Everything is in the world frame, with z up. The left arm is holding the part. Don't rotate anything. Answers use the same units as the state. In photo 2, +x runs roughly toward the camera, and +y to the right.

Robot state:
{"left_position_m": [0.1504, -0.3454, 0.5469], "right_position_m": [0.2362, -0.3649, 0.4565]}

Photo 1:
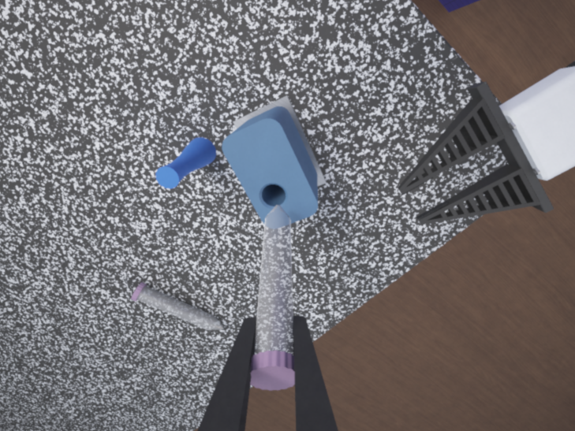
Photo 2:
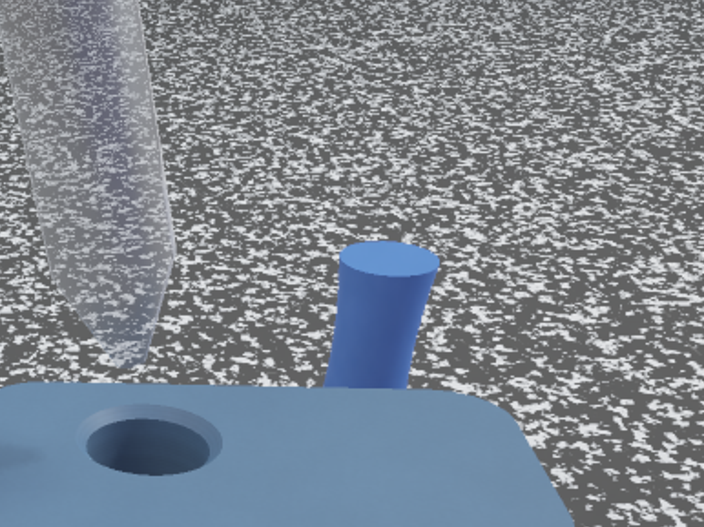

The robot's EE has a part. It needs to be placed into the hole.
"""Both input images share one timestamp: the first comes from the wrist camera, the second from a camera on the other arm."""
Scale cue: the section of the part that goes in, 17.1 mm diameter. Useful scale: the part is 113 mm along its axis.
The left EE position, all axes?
[0.1504, -0.3454, 0.5469]
